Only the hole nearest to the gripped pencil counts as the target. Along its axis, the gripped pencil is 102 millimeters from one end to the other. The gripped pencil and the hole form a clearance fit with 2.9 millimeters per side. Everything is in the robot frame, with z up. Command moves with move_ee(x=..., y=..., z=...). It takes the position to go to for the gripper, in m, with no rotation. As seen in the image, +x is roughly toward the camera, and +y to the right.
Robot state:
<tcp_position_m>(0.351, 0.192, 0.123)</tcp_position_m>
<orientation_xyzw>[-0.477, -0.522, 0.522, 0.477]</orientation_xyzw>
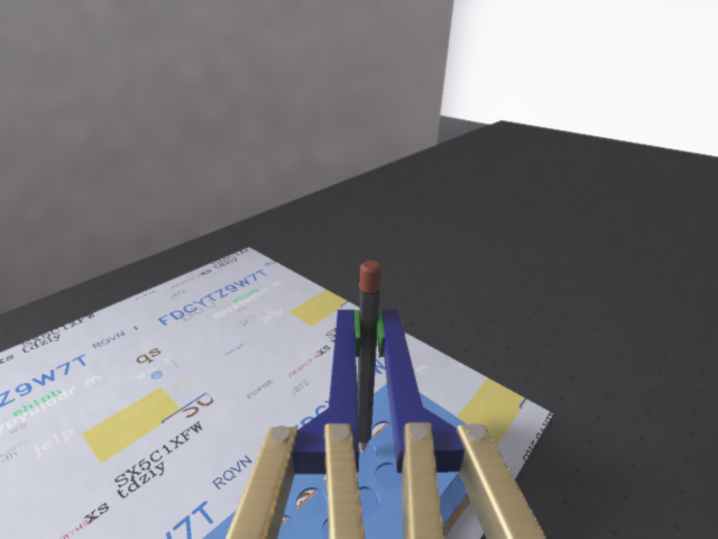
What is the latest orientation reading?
[-0.477, -0.522, 0.522, 0.477]
